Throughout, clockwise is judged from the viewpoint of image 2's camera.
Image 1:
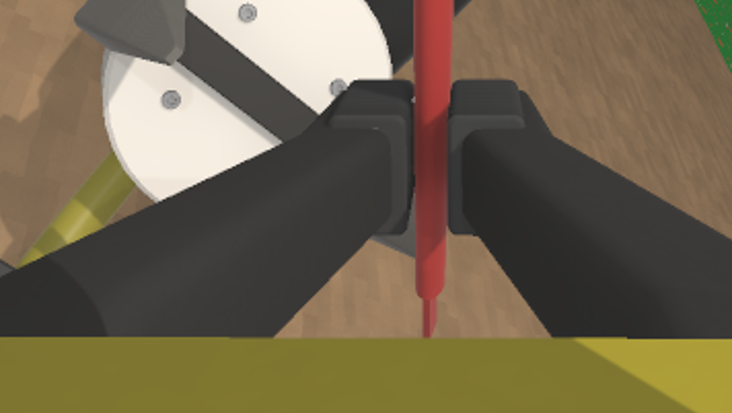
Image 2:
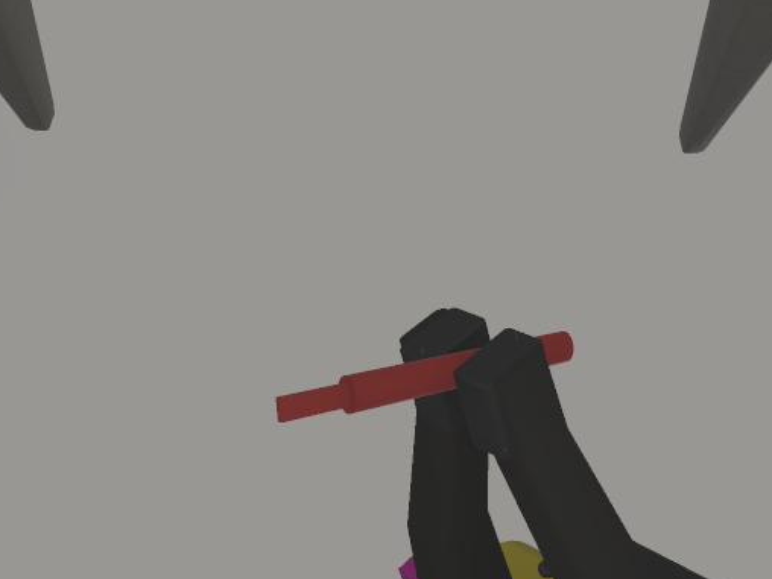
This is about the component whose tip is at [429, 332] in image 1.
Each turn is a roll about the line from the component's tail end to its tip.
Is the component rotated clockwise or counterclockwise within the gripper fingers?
Counterclockwise
